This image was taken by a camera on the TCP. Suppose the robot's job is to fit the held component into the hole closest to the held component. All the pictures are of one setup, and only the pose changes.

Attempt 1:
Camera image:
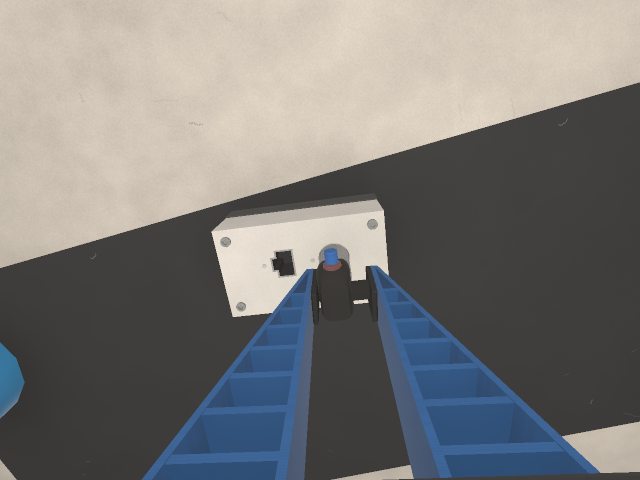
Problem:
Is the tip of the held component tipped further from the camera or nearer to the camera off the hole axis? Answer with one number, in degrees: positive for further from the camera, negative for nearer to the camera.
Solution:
0
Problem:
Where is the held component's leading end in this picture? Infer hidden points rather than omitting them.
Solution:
[334, 257]
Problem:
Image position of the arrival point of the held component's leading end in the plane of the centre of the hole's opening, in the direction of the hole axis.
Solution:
[334, 257]

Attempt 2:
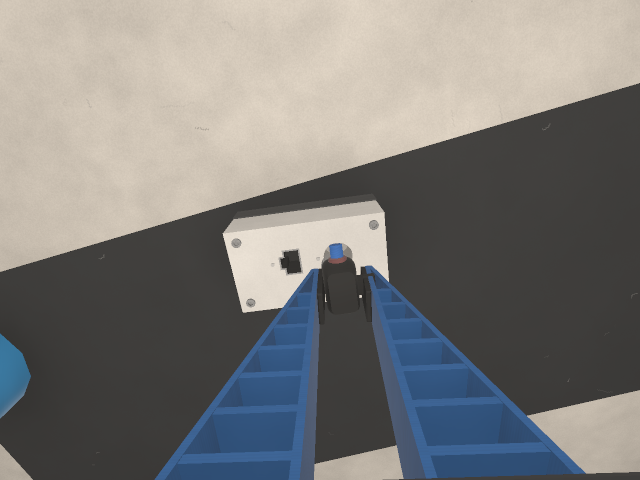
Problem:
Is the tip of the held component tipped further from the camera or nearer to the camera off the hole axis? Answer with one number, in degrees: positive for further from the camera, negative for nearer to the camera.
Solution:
+12
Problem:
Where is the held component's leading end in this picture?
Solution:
[335, 265]
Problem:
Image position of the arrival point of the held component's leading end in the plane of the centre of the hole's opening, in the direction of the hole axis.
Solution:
[334, 255]
